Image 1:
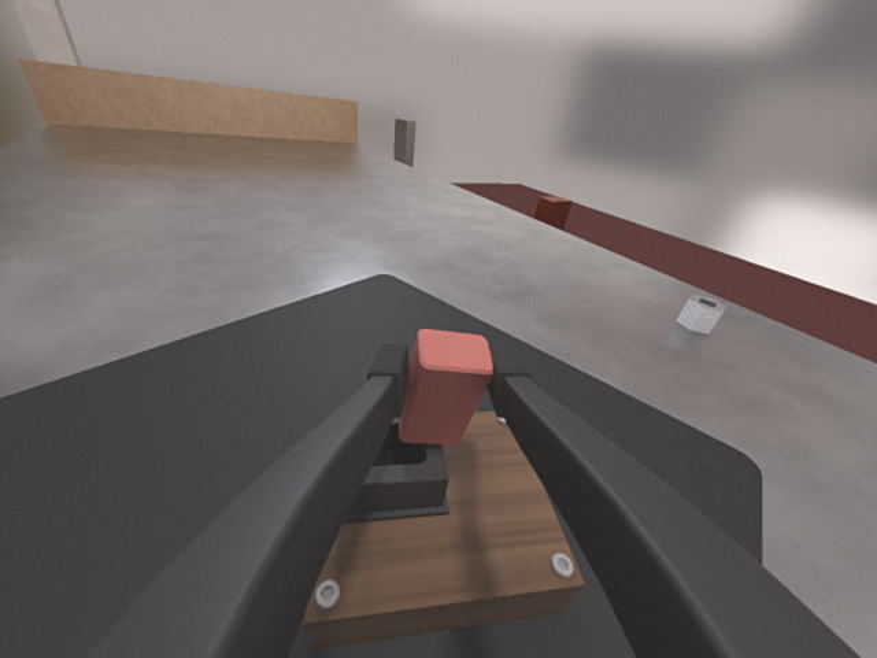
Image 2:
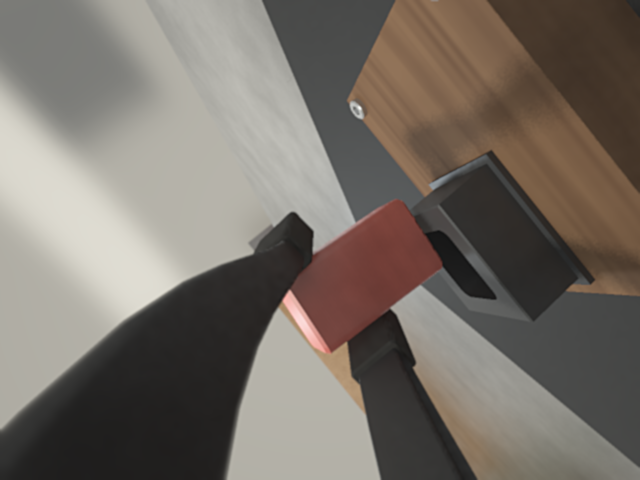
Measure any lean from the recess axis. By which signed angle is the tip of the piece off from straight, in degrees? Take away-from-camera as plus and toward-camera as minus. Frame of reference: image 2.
+8°
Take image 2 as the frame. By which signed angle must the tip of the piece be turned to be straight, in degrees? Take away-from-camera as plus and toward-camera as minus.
-8°
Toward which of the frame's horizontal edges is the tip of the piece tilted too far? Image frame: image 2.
Toward the bottom edge
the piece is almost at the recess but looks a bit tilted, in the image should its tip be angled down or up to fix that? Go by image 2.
its tip should be angled up.
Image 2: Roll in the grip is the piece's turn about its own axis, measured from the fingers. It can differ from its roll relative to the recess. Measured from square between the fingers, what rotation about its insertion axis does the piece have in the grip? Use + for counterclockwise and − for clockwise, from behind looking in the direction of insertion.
6°
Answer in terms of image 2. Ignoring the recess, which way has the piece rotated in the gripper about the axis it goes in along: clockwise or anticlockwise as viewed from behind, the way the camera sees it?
anticlockwise
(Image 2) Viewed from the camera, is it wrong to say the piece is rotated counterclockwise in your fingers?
No
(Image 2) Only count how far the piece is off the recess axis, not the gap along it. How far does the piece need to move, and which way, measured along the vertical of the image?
14.0 mm toward the bottom
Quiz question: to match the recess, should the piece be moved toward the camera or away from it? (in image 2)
Toward it
